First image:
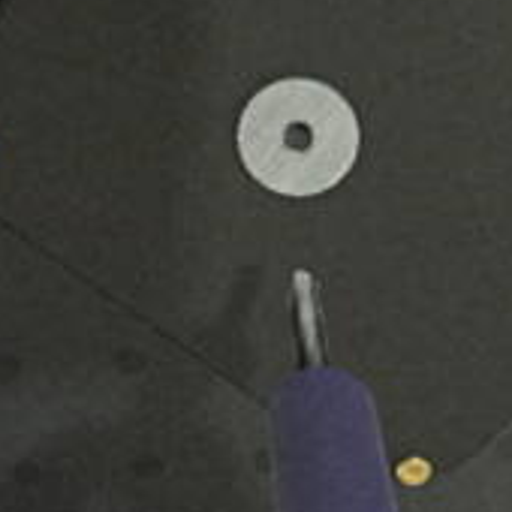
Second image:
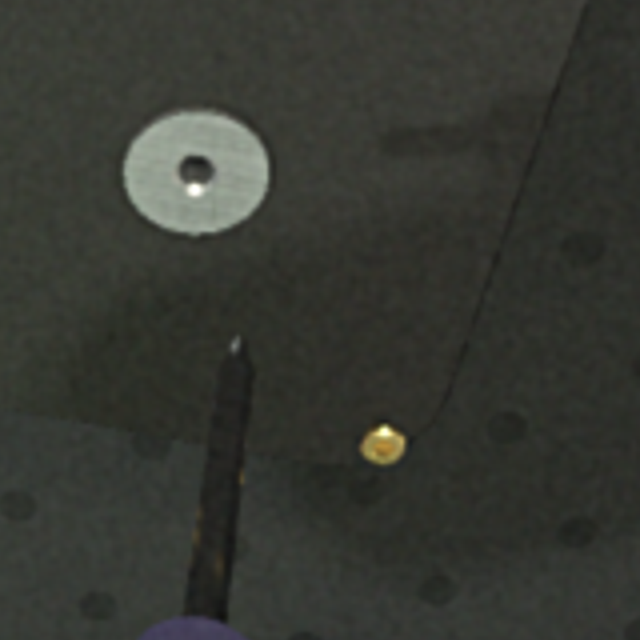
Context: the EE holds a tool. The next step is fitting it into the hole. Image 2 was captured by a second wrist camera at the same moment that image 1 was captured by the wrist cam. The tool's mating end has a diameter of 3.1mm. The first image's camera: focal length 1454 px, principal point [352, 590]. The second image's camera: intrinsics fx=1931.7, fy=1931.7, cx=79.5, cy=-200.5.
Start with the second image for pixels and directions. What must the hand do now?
Swing the tool's back end 8° right, pivoting on its tip. Move the tool 3.1 mm left and 1.5 mm away from the camera. Then slide it straight in.
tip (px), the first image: [299, 271]
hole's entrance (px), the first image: [298, 138]
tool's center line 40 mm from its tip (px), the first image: [326, 449]
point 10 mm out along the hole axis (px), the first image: [298, 175]
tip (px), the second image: [241, 336]
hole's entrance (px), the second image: [196, 174]
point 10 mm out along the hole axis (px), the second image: [199, 237]
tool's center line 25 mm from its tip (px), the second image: [211, 566]
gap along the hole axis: 25.7 mm
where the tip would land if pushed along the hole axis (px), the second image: [228, 159]
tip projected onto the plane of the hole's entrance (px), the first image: [299, 167]
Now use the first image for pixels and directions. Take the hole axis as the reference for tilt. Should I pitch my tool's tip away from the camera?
No.
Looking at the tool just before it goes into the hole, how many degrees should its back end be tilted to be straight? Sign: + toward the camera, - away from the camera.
-7°
